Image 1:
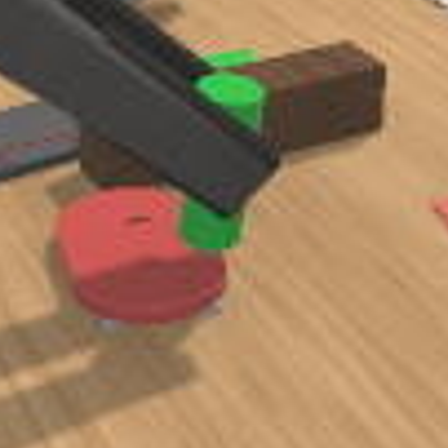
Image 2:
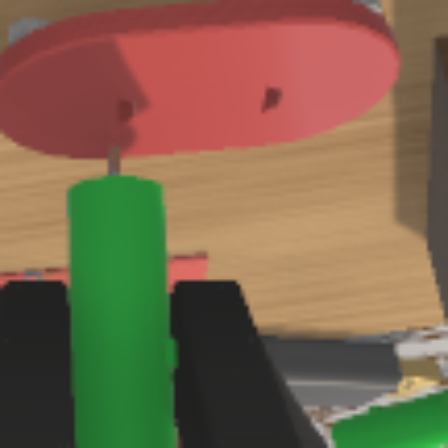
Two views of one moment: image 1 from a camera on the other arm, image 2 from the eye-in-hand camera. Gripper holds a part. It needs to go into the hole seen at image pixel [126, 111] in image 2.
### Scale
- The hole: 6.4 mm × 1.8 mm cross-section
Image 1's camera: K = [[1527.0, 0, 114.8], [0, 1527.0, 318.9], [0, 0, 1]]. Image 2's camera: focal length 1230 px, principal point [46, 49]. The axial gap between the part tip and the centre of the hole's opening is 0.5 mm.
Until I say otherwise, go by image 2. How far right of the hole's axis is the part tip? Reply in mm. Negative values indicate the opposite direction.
-1.9
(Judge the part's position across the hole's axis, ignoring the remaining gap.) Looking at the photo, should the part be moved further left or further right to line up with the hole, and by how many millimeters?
Further right, 1.9 mm
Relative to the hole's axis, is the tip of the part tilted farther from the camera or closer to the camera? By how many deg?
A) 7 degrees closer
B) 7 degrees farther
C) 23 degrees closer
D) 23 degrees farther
A
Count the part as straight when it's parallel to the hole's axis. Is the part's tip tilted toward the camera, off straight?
Yes.
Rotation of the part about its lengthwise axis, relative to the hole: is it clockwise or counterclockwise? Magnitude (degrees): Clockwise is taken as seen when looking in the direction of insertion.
Unclear from this view: somewhere between 25 degrees clockwise and 13 degrees counterclockwise. A closer look or another angle would help.
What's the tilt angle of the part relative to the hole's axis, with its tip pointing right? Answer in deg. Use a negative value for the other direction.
5
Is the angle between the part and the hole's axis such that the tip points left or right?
Right
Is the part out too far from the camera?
Yes
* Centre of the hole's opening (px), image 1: [157, 262]
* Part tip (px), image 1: [205, 256]
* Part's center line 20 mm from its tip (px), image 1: [219, 162]
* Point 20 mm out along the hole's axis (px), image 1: [154, 165]
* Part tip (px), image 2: [114, 150]
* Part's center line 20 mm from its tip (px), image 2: [119, 320]
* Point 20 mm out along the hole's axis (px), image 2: [147, 281]
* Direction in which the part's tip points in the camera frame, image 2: [-0.01, -0.92, 0.40]
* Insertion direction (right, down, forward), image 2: [-0.08, -0.86, 0.51]
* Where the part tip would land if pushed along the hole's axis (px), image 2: [113, 147]
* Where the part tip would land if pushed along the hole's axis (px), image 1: [206, 258]
